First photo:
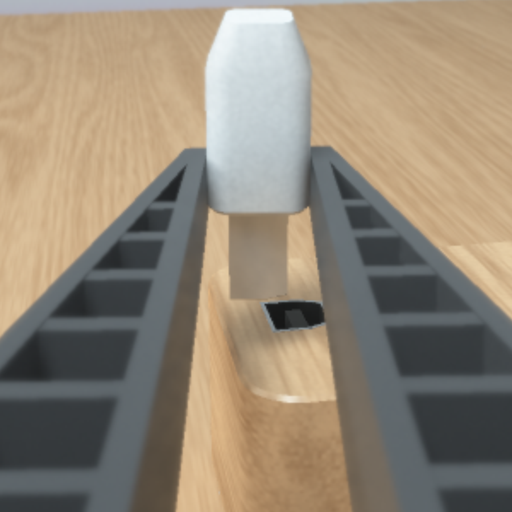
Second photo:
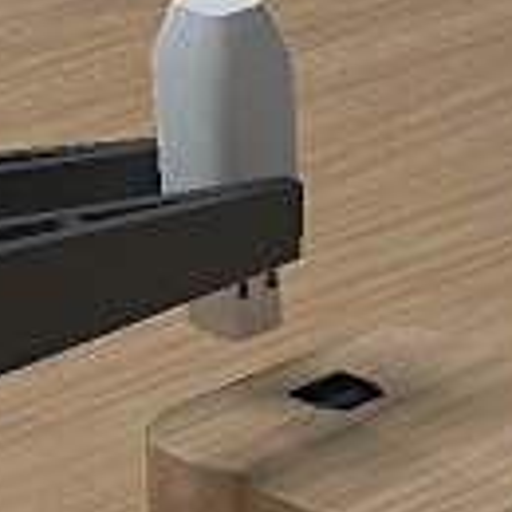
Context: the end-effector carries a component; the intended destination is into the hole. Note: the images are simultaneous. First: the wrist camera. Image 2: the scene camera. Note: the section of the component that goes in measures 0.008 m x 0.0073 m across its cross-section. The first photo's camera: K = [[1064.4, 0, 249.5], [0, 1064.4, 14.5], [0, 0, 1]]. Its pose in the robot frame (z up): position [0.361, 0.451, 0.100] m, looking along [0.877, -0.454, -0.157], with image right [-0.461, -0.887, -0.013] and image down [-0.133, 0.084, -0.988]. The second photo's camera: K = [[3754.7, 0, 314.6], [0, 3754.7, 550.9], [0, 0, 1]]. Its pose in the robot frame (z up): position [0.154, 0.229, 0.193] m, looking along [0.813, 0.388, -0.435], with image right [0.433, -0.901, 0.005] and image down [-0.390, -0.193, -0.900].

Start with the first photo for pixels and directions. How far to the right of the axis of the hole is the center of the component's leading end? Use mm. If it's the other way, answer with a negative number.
-5.2
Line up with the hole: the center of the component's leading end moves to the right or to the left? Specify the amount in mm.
5.2 mm right
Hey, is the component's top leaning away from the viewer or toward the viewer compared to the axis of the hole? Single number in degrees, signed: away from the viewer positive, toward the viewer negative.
-5
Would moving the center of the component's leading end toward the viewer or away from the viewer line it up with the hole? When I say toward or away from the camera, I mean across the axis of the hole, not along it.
away
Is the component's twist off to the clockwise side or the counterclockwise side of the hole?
clockwise
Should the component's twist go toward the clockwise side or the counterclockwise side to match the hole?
counterclockwise
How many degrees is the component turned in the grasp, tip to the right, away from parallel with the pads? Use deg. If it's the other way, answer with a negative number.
-1
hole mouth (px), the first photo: (297, 314)
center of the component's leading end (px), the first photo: (258, 285)
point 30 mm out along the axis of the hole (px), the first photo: (296, 102)
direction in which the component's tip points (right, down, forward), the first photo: [0.00, 0.97, 0.24]
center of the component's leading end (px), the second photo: (240, 324)
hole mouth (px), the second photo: (339, 392)
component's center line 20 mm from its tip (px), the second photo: (227, 145)
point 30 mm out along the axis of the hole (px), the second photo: (341, 120)
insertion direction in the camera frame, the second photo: [-0.01, 0.90, 0.43]
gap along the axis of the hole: 8.1 mm
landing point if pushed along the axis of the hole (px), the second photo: (240, 396)
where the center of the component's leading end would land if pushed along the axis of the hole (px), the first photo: (259, 344)
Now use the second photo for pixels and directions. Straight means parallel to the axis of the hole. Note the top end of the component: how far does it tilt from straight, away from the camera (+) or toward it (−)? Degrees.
-3°
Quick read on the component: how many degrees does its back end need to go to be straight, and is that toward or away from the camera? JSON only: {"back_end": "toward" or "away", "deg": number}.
{"back_end": "away", "deg": 3}
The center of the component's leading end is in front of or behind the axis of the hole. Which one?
in front
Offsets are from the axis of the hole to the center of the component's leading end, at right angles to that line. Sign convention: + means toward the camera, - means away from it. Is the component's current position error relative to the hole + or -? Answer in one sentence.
The error is +.
